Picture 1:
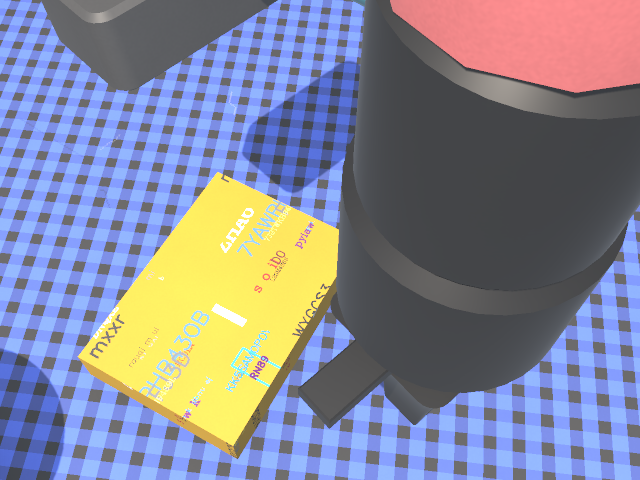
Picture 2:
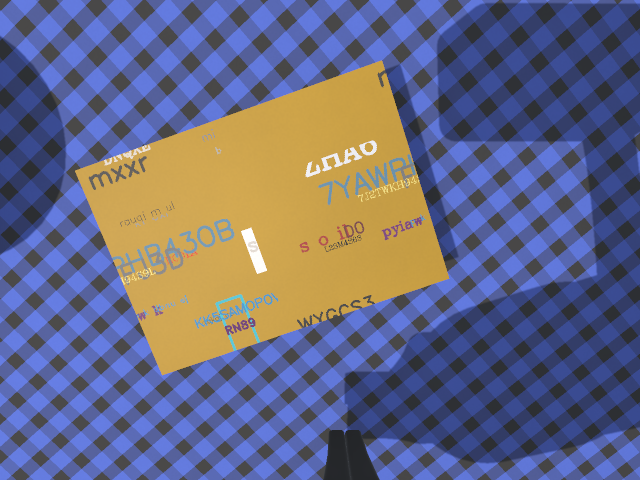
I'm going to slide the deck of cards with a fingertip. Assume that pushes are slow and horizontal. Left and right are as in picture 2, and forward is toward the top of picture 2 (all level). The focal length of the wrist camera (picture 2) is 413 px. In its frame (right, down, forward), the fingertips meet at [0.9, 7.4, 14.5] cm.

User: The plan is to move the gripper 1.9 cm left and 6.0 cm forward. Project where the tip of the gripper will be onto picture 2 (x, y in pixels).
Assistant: [288, 283]

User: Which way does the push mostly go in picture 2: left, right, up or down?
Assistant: up

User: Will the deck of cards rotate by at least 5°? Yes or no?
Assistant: No
